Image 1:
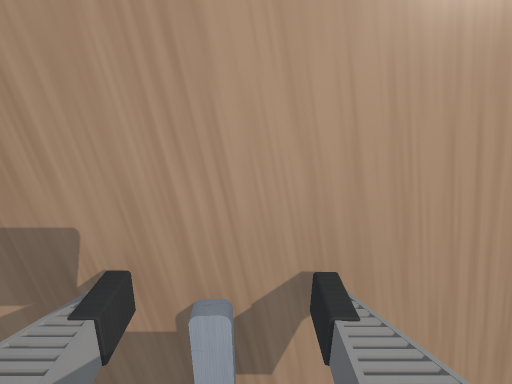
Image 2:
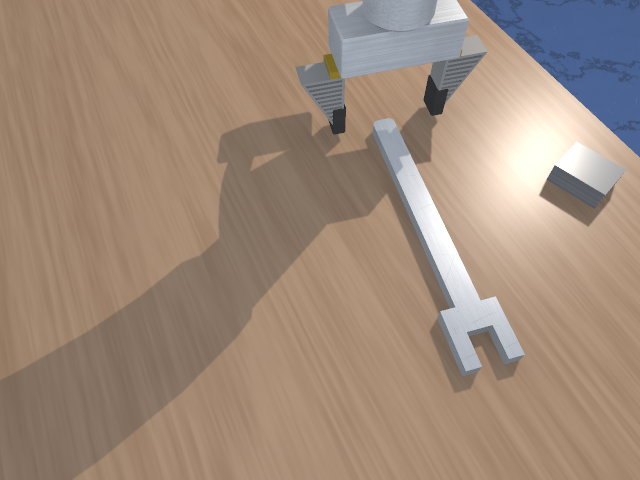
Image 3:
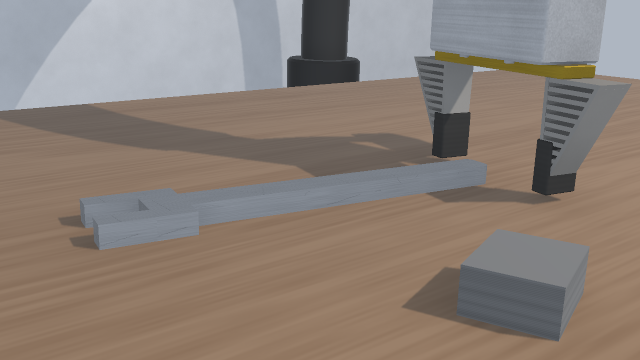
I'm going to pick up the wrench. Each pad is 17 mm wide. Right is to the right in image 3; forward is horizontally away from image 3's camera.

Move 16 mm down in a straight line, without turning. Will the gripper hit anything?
Yes.
